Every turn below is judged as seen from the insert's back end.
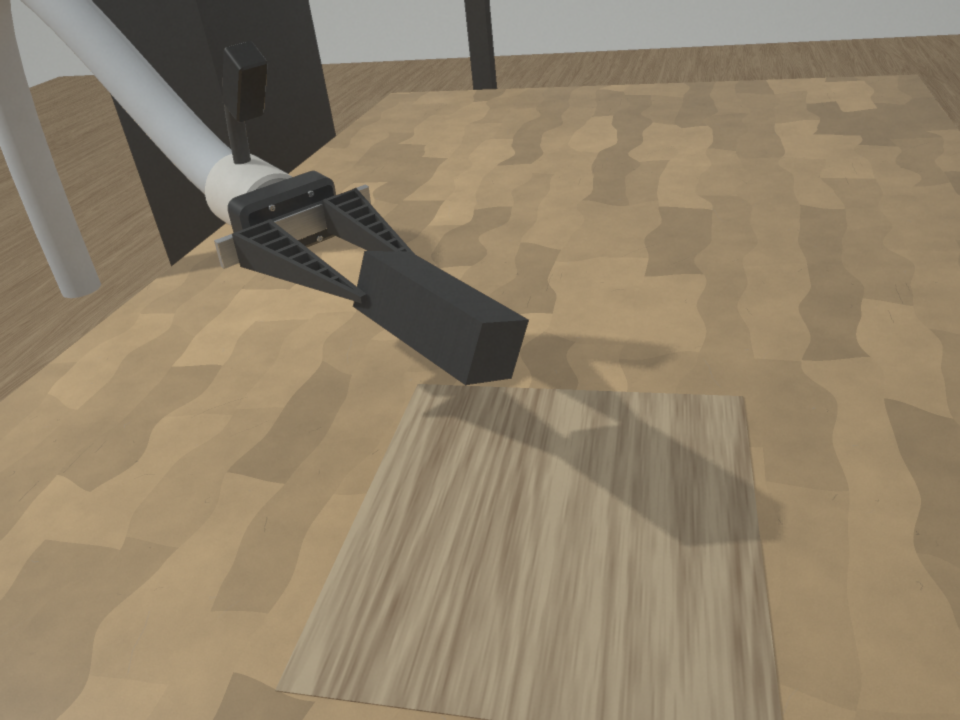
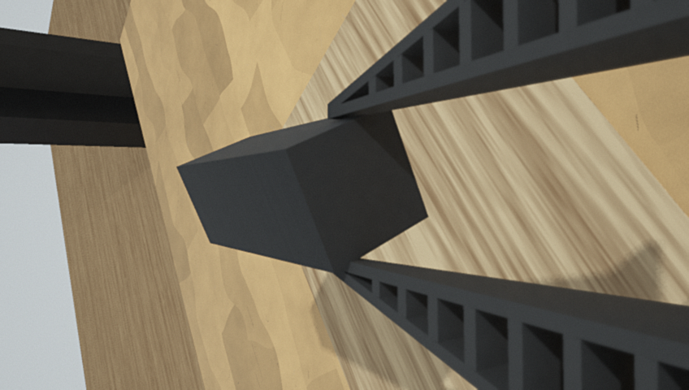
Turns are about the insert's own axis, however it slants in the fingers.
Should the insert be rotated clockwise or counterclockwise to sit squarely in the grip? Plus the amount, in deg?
clockwise, 23 deg

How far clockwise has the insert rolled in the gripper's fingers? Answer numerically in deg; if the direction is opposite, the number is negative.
-23
